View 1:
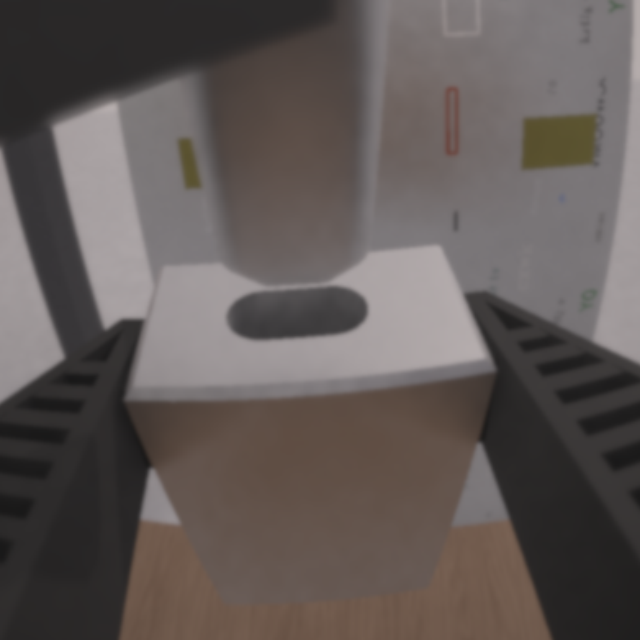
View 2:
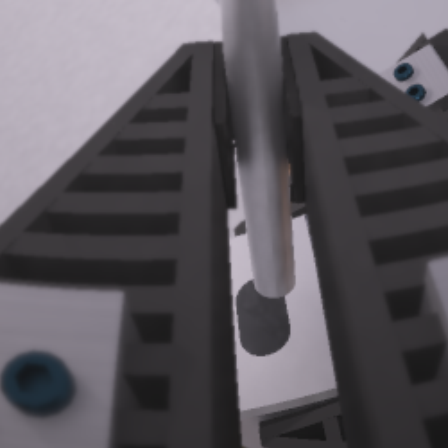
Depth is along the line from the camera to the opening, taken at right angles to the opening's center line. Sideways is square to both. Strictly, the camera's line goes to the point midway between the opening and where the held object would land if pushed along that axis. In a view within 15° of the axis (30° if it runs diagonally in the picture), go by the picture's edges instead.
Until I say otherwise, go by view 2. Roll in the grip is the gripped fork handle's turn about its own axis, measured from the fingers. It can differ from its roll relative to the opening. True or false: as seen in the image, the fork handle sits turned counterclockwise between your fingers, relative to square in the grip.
True
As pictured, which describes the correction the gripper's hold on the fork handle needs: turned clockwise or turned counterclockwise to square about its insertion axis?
It needs to be turned clockwise.
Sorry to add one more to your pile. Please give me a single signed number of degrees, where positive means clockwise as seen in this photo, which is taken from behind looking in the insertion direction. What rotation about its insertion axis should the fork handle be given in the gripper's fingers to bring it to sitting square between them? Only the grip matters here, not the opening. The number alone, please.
2
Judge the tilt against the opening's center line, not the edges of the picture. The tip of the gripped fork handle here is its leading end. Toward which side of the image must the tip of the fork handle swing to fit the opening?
Right
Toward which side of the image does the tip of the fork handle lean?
Left
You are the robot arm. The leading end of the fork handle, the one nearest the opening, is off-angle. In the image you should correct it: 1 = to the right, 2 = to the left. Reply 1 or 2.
1
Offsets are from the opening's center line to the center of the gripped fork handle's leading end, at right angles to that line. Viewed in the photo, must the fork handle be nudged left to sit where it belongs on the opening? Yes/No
Yes
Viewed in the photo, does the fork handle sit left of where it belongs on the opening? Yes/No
No
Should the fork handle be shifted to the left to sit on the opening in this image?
Yes
